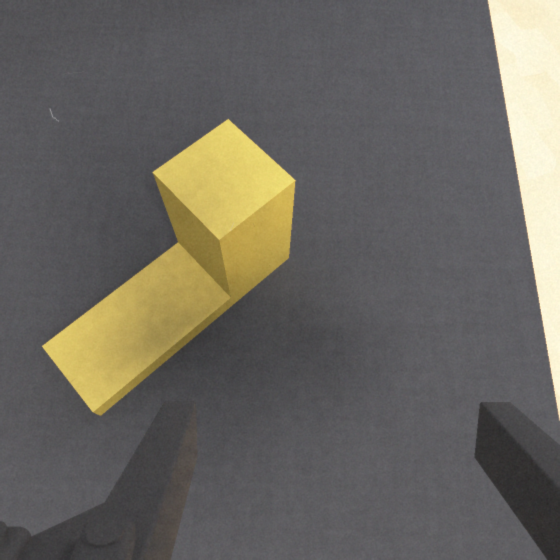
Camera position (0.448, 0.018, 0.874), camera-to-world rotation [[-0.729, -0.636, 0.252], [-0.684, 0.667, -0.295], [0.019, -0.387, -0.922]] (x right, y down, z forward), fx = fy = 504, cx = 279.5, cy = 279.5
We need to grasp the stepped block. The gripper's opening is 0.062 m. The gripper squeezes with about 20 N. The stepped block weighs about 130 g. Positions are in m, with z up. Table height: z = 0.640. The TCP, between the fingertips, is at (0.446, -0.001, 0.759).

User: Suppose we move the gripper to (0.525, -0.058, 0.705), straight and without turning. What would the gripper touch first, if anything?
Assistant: The stepped block

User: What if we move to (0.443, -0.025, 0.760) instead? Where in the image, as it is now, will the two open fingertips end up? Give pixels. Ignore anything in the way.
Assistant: (278, 362) and (544, 363)

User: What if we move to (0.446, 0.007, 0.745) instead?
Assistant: (179, 463) and (434, 463)

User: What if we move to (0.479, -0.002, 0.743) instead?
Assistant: (122, 344) and (354, 345)

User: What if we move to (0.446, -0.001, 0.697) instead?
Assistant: (221, 451) and (406, 451)

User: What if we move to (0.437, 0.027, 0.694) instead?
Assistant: (177, 539) and (371, 539)

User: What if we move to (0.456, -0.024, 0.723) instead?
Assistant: (244, 361) and (447, 362)
